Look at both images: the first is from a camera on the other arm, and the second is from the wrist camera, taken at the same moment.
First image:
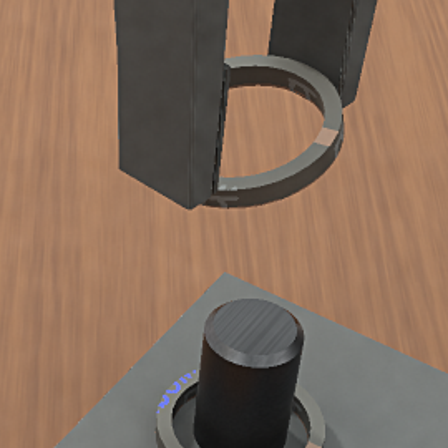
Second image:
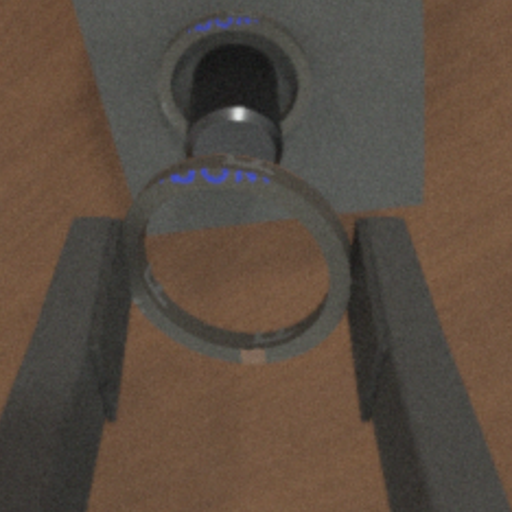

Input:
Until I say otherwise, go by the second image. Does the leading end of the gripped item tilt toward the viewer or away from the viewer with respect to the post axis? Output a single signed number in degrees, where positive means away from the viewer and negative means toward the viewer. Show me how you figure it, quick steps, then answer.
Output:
Leading end at (237, 257)
10 mm back along its center line: (223, 291)
If it were straight, that would be at (237, 297)
The difference has a component of 4.8 px toward the viewer
At about 4.09 px/mm, that's 4.8 / 4.09 = 1.2 mm
Its rear end leans asin(1.2 / 10) = 7° that way, so its leading end points away from the viewer
Answer: 7
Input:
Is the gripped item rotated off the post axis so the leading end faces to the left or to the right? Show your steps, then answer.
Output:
Leading end at (237, 257)
10 mm back along its center line: (223, 291)
If it were straight, that would be at (237, 297)
The difference has a component of 13.3 px to the left
At about 5.87 px/mm, that's 13.3 / 5.87 = 2.3 mm
Its rear end leans asin(2.3 / 10) = 13° that way, so its leading end points to the right
Answer: right
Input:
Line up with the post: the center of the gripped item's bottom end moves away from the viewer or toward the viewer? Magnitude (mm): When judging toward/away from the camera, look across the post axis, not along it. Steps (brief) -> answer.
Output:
The second image: leading end at (237, 257), post at (234, 154)
The first image: leading end at (245, 139), post at (255, 326)
Let g be the gap along the axis, d the offset away from the second image's camera, and s the offset to the right in the second image
s ≈ 0.8 mm
In the second image it looks 18.6 mm out along the axis: 0.57 g + 0.82 d = 18.6
In the first image it looks 38.7 mm out along the axis: 0.75 g - 0.36 d + 0.56 s = 38.7
Solving: g = 46.4 mm, d = -9.6 mm
Answer: away, 9.6 mm
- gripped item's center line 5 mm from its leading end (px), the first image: (241, 121)
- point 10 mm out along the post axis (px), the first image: (260, 293)
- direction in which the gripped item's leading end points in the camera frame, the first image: [0.12, 0.60, 0.79]
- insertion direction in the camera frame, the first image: [-0.11, 0.68, 0.72]
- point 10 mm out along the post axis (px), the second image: (233, 179)
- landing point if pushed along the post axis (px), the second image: (237, 119)
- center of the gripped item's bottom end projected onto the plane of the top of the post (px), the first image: (224, 304)
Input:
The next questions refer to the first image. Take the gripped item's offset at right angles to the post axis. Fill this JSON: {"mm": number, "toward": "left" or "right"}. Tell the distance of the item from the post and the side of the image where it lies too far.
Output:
{"mm": 7.7, "toward": "left"}
